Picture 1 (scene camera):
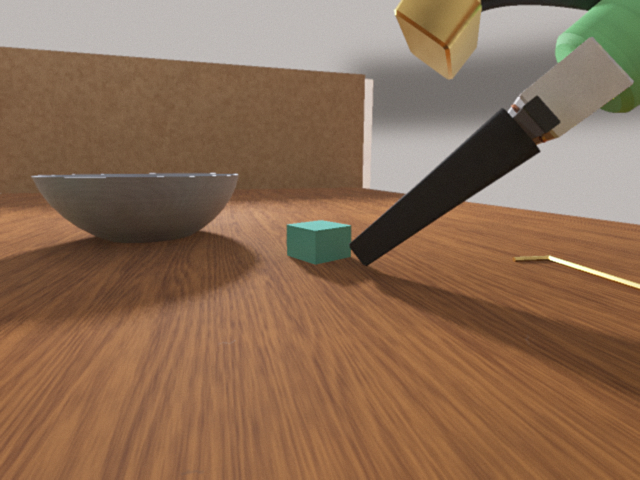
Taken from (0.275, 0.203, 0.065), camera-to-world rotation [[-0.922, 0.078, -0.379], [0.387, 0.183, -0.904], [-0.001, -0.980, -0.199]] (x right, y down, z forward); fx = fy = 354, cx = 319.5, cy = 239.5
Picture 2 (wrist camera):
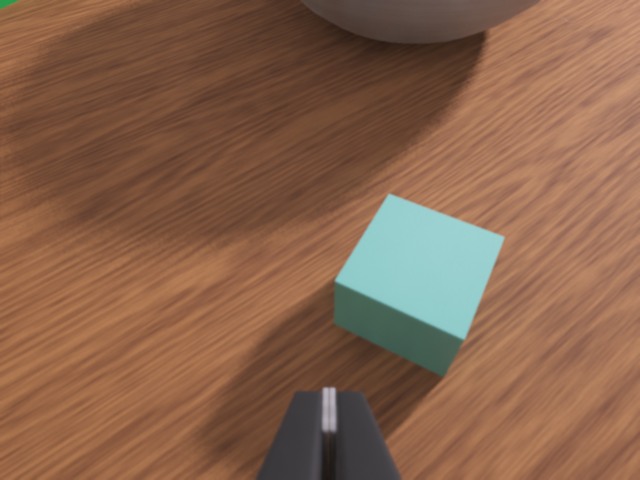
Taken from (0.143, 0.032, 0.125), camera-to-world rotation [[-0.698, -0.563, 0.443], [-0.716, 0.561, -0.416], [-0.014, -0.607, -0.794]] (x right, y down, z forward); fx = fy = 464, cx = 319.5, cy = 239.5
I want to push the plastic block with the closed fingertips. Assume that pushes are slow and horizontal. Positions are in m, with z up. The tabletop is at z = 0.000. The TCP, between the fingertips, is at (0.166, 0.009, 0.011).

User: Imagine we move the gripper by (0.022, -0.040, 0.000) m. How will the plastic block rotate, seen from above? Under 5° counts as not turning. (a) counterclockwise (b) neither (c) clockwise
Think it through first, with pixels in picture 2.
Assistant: The push goes from (328, 422) to (370, 268).
In picture 2, it goes mostly up.
The center of mass is at (415, 282).
The push's line passes left of the center of mass.
Pushing up, left of the center of mass, turns it clockwise.
Answer: c
